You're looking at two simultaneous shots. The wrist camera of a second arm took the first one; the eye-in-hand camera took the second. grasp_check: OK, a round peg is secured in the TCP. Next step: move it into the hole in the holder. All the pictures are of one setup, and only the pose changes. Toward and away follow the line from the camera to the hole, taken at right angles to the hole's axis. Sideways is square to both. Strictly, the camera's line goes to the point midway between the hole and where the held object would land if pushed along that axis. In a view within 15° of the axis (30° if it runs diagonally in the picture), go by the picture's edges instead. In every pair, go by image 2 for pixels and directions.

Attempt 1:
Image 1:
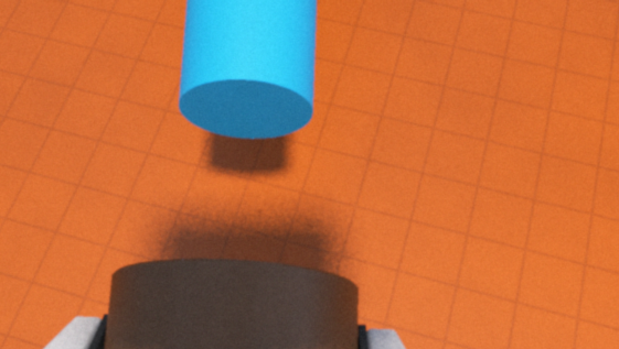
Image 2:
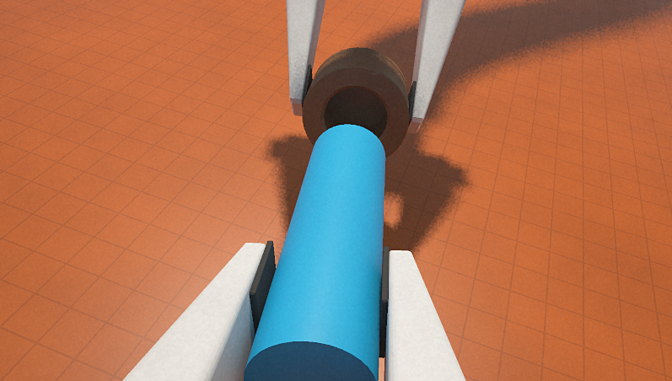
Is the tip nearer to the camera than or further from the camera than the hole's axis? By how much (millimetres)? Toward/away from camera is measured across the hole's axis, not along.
0.0 mm
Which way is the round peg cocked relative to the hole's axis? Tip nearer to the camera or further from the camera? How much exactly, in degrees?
0°
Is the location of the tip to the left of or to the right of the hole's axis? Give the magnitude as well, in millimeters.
0.0 mm
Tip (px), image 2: (348, 158)
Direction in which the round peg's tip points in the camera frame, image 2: [0.07, -0.54, 0.84]
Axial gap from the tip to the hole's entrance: 28.5 mm

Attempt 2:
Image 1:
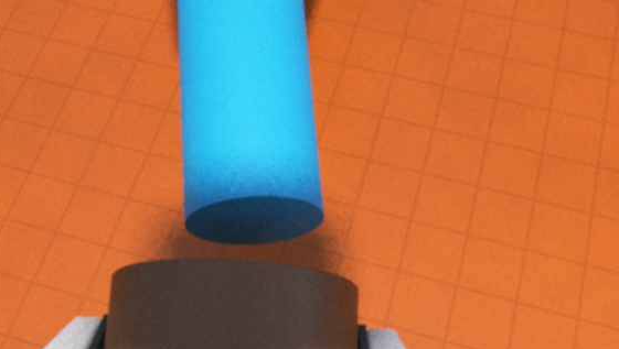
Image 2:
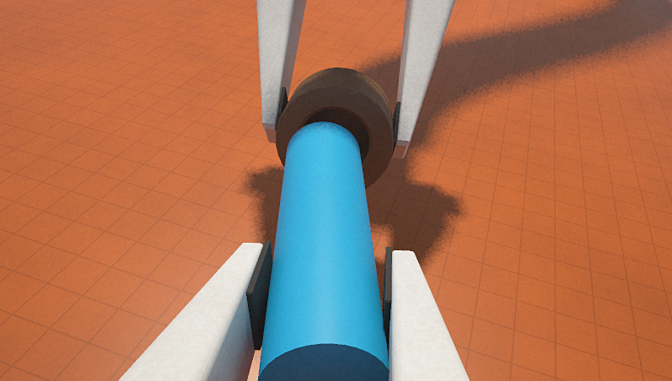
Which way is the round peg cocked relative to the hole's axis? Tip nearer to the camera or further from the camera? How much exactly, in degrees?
Nearer, 4°
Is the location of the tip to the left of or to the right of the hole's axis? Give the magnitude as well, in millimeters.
Left, 2.3 mm
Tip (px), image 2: (323, 155)
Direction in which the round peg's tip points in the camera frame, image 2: [-0.06, -0.55, 0.83]
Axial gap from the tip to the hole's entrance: 9.8 mm

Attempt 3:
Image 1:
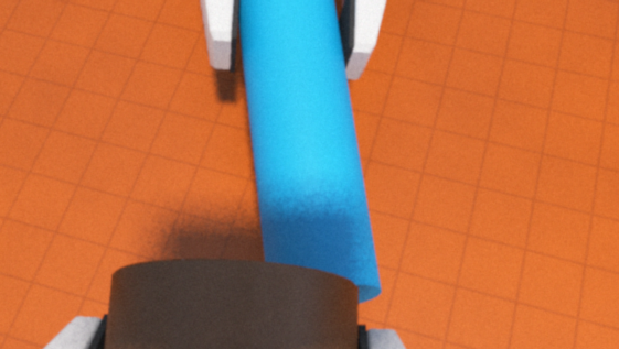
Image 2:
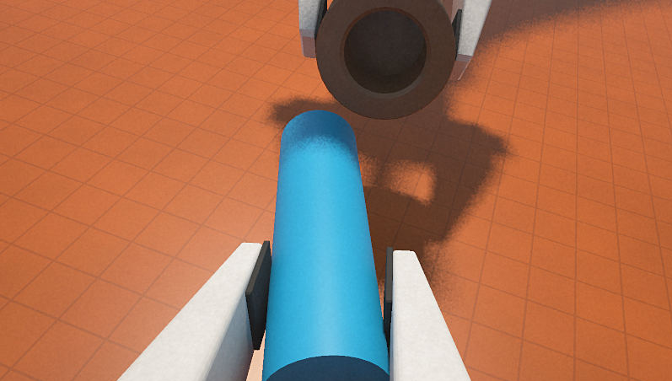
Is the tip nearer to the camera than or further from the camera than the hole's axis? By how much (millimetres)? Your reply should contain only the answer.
Further, 28.5 mm
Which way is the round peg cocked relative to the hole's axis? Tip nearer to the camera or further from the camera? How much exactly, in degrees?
Nearer, 4°
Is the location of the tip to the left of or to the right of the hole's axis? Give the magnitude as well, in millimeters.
Left, 13.1 mm
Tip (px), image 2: (318, 143)
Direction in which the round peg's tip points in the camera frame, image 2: [-0.08, -0.61, 0.78]
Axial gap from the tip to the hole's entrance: 2.5 mm

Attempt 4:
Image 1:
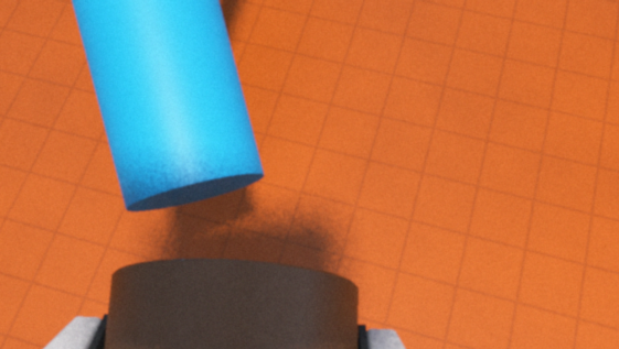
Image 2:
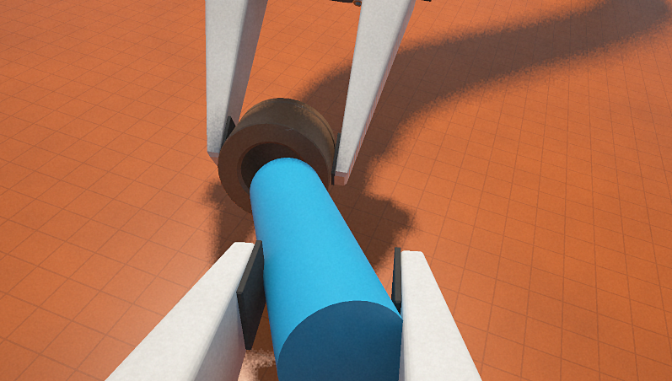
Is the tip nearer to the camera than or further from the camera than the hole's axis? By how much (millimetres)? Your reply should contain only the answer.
Nearer, 4.4 mm
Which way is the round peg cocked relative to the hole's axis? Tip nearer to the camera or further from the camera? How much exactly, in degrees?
Further, 17°
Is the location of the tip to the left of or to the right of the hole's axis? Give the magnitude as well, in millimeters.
Right, 5.8 mm
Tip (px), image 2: (286, 192)
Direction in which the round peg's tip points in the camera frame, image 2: [-0.25, -0.35, 0.90]
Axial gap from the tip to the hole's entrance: 13.5 mm
